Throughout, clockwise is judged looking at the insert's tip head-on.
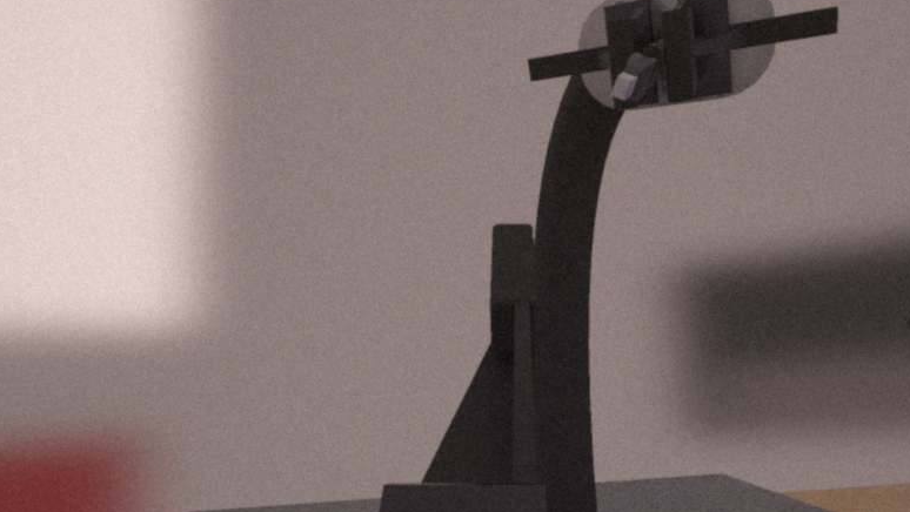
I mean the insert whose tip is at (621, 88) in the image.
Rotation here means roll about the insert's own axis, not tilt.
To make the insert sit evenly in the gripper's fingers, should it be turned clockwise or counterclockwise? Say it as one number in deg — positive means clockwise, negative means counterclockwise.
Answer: -27
